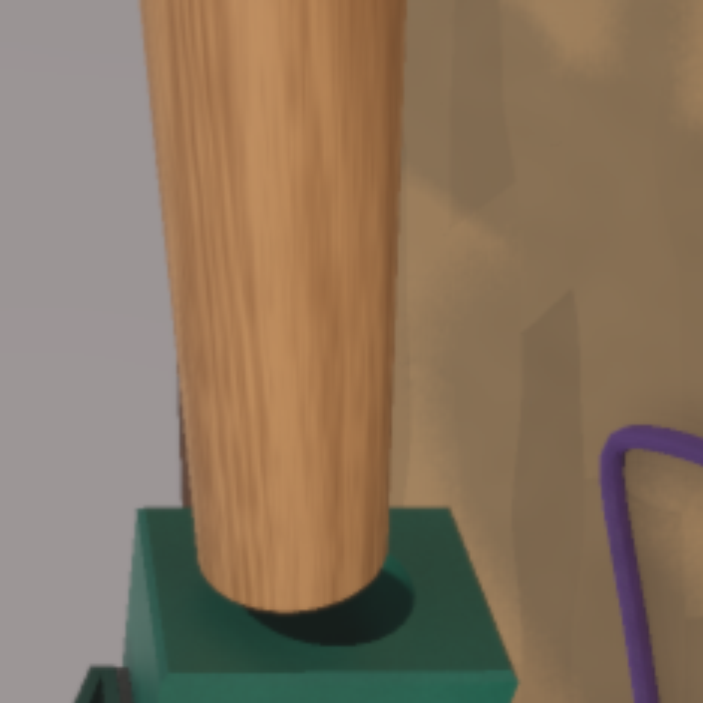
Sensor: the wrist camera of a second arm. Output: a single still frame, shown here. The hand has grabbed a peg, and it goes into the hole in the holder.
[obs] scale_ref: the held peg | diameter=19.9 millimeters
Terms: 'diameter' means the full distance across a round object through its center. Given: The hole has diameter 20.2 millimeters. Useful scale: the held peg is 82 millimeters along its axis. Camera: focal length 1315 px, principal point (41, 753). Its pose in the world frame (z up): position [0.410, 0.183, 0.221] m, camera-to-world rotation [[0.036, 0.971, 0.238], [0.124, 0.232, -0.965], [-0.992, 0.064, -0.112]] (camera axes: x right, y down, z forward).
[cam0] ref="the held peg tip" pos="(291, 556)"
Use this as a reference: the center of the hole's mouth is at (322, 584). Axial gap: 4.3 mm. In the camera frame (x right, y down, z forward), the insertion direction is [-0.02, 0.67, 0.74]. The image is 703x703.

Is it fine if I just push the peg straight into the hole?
Not yet. Tilt the peg's back end 10 degrees right and 4 degrees away from the camera, pivoting on its leading end. Move the peg 4 mm right and 2 mm away from the camera. Then push it straight in.
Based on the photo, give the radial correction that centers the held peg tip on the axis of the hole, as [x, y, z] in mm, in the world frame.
[-0.2, -0.1, -4.2]
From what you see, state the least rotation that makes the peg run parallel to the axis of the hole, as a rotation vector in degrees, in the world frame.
[-6, -9, 0]
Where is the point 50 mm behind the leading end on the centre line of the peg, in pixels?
(274, 77)
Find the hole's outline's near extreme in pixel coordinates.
(310, 643)
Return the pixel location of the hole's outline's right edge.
(414, 601)
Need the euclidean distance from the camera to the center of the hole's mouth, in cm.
15.0 cm
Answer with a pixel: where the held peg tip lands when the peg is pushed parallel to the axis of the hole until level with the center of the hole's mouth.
(285, 587)
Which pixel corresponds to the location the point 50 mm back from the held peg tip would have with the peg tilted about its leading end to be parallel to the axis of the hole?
(392, 62)
